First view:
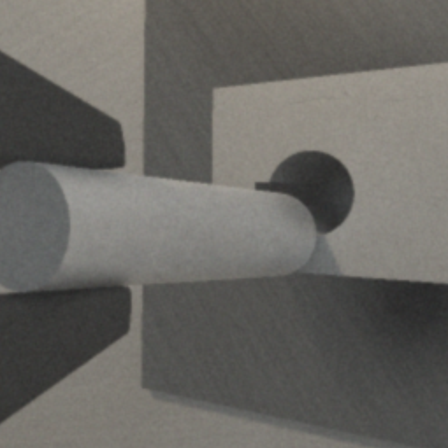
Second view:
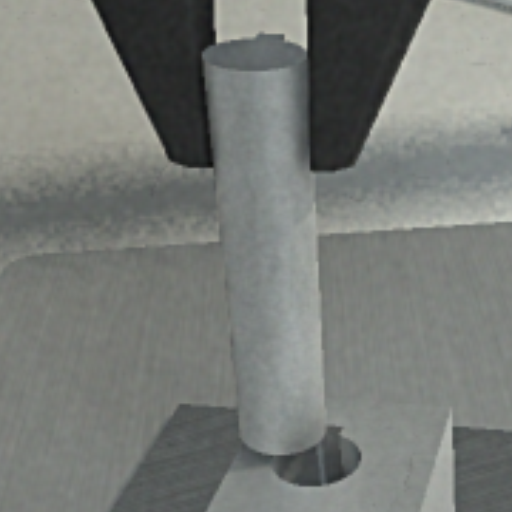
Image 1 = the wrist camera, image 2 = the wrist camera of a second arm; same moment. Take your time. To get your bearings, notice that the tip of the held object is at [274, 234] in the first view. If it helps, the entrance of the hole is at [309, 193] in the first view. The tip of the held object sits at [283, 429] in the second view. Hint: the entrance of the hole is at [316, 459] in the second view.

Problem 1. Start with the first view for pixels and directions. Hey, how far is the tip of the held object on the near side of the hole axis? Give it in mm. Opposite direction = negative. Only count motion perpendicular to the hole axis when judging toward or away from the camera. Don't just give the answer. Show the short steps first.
The first view: leading end at [274, 234], hole at [309, 193]
The second view: leading end at [283, 429], hole at [316, 459]
Let g be the gap along the axis, d the offset away from the first view's camera, and s the offset downward in the first view
s ≈ 6.6 mm
In the first view it looks 5.1 mm out along the axis: 0.37 g + 0.93 d - 0.07 s = 5.1
In the second view it looks 5.3 mm out along the axis: 0.81 g + 0.57 d + 0.17 s = 5.3
Solving: g = 1.3 mm, d = 5.5 mm
So: -5.5
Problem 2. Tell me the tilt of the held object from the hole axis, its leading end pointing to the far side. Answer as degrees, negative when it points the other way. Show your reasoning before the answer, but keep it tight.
Leading end at [274, 234]
50 mm back along its center line: [85, 228]
If it were straight, that would be at [88, 247]
The difference has a component of 3.1 px to the far side
At about 6.81 px/mm, that's 3.1 / 6.81 = 0.5 mm
Its back end leans asin(0.5 / 50) = 1° that way, so its leading end points to the near side
So: -1
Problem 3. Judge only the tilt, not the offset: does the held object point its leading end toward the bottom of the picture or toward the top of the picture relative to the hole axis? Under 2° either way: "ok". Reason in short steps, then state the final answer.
Leading end at [274, 234]
50 mm back along its center line: [85, 228]
If it were straight, that would be at [88, 247]
The difference has a component of 18.5 px toward the top of the picture
At about 8.6 px/mm, that's 18.5 / 8.6 = 2.2 mm
Its back end leans asin(2.2 / 50) = 3° that way, so its leading end points toward the bottom of the picture
So: down
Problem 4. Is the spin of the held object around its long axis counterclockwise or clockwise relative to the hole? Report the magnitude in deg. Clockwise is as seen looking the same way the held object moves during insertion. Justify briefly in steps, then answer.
Across its leading end, its midline runs from [273, 193] to [275, 275]
Matched to the hole, that would run from [275, 193] to [273, 275]
So it's rolled about 3° counterclockwise
So: 3° counterclockwise
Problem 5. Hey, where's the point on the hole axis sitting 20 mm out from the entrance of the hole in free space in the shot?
[253, 192]
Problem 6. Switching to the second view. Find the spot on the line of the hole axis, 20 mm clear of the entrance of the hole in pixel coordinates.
[304, 351]
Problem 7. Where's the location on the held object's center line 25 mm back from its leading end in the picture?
[273, 293]
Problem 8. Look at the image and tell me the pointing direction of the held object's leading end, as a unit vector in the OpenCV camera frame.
[-0.04, 0.82, 0.58]
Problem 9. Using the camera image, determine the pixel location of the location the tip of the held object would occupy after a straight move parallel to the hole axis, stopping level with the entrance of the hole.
[284, 436]
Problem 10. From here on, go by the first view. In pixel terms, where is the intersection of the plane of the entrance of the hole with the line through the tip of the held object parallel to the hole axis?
[278, 234]
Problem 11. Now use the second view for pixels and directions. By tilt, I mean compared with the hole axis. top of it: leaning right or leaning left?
right
